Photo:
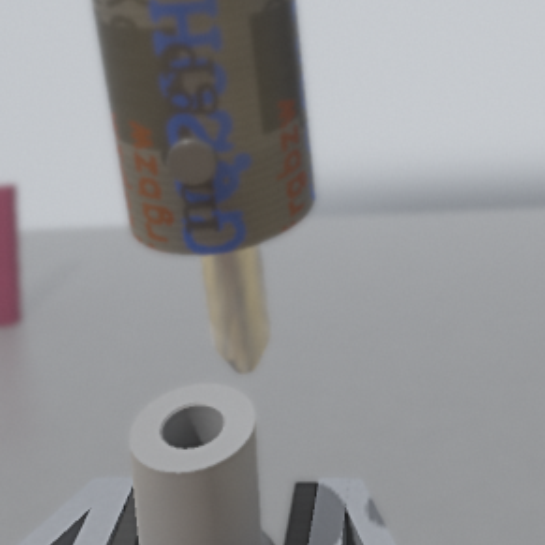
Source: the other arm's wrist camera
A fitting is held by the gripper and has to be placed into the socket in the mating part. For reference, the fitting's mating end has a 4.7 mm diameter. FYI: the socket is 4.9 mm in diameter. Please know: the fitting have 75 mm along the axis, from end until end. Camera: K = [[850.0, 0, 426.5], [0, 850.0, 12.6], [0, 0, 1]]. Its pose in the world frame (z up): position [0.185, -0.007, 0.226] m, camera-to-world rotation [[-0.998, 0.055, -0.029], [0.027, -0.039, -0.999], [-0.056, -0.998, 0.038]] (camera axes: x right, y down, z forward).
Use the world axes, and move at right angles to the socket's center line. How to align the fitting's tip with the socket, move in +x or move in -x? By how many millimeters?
4.7 mm +x
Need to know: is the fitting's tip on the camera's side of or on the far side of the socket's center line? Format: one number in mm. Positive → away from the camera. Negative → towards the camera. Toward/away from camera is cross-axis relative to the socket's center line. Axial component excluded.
-1.9
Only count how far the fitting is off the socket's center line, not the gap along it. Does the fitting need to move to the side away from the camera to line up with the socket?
Yes
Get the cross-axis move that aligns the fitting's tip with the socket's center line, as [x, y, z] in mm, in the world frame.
[4.7, -0.7, 0.5]
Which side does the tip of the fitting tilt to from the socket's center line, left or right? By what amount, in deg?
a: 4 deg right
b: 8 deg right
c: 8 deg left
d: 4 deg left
a
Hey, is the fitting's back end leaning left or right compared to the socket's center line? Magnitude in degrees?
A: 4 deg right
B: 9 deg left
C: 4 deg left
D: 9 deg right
C
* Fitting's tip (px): (246, 366)
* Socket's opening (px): (193, 424)
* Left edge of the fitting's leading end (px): (233, 369)
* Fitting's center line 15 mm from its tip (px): (223, 196)
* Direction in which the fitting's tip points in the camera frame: [0.06, 0.96, 0.27]
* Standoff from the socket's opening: 6.1 mm
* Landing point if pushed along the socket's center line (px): (249, 430)
